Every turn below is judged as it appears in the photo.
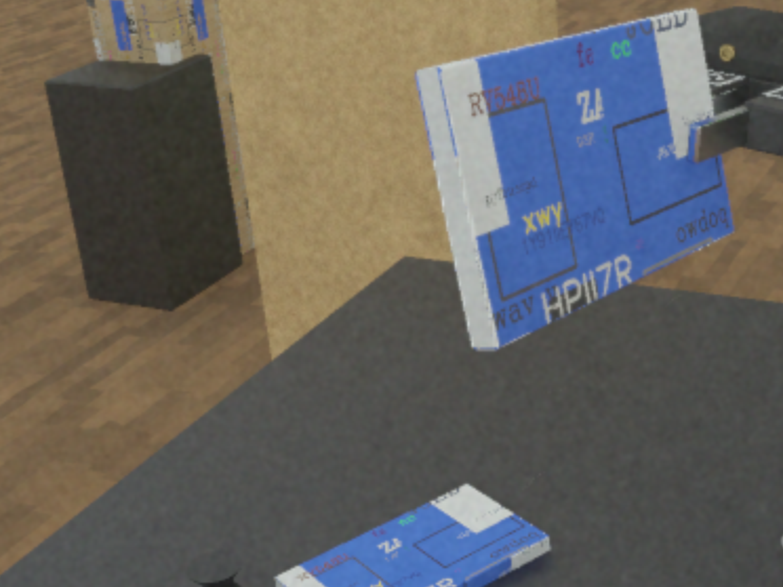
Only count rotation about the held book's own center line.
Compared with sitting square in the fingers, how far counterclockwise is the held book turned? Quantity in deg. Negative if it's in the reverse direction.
+17
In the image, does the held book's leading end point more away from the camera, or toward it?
Toward
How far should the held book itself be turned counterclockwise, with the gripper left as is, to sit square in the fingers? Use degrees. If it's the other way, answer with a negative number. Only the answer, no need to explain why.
-17
